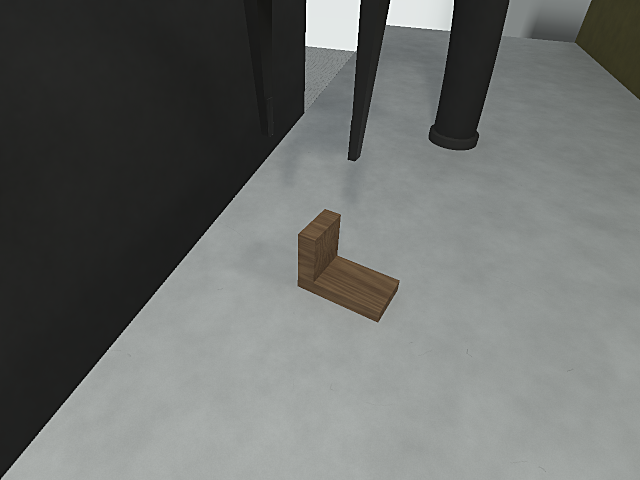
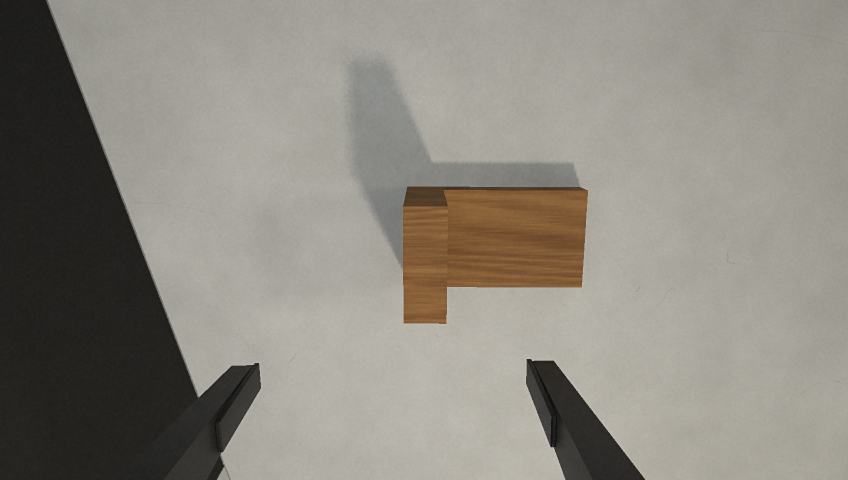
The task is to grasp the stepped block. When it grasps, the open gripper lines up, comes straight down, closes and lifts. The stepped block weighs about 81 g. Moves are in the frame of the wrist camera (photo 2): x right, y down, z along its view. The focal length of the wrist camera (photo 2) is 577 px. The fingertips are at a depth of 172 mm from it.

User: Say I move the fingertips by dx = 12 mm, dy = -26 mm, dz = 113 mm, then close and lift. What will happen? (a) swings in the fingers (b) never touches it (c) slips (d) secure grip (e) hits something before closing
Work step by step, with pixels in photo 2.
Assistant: Open fingertips: (350, 268) and (510, 265)
Their height above the table: 41 mm
Way in: clear.
The fingers overlap it by 30 mm from their tips.
Width at the pads: 18 mm
Once gripped, the pads press on it head-on.
Weight: about 81 g
Center of mass: (466, 242), 24 mm horizontally from the middle of where it's gripped
The pads can hold that.
Answer: d

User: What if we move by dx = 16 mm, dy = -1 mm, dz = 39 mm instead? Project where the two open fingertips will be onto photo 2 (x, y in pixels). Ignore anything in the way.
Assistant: (334, 348) and (551, 345)

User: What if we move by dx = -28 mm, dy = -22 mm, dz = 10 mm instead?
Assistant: (180, 297) and (431, 293)

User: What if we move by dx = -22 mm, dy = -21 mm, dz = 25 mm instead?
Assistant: (216, 296) and (448, 292)

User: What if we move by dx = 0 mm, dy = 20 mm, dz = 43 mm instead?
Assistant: (293, 403) and (505, 399)
